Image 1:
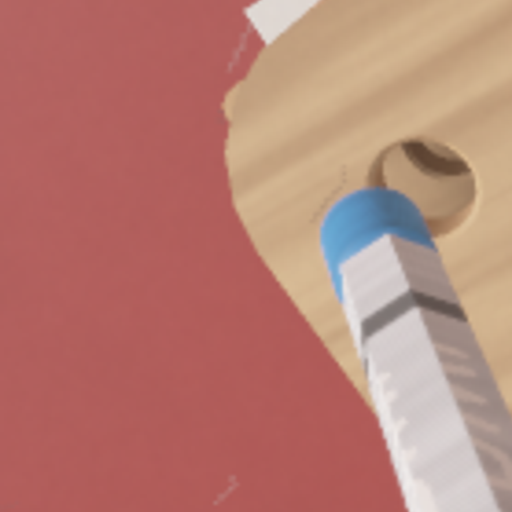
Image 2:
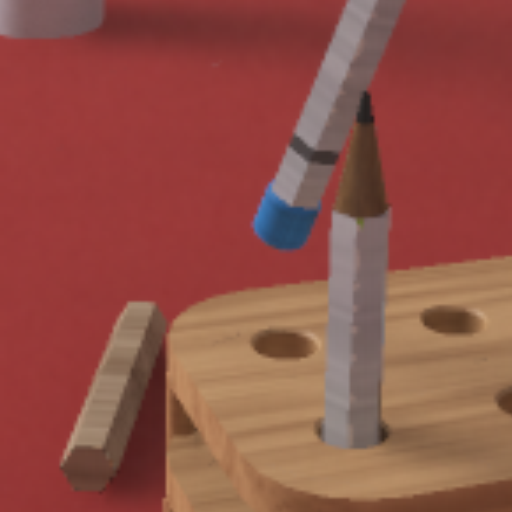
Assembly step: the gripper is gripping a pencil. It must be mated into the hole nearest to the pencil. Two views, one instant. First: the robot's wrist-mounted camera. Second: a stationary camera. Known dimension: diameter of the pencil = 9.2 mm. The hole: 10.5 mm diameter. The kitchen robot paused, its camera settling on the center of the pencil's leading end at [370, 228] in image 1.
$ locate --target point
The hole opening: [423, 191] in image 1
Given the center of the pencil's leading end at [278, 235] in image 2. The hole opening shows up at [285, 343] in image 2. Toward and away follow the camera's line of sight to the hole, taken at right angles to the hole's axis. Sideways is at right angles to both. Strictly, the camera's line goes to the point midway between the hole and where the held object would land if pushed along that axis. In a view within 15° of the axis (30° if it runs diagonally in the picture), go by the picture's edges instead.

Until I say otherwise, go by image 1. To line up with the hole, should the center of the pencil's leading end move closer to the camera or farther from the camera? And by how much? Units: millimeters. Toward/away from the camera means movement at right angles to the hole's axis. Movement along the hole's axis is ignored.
1 mm farther
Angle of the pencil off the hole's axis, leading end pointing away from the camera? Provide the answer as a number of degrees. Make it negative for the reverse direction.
-0.2
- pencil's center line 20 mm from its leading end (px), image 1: [416, 348]
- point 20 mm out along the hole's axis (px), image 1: [392, 260]
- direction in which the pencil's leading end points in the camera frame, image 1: [-0.33, -0.49, 0.81]
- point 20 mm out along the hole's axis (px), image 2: [288, 231]
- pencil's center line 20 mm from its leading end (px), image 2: [318, 140]
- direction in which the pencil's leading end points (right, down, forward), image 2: [-0.33, 0.82, 0.48]
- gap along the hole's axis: 18 mm
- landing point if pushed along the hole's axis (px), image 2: [275, 335]
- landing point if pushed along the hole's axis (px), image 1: [401, 170]
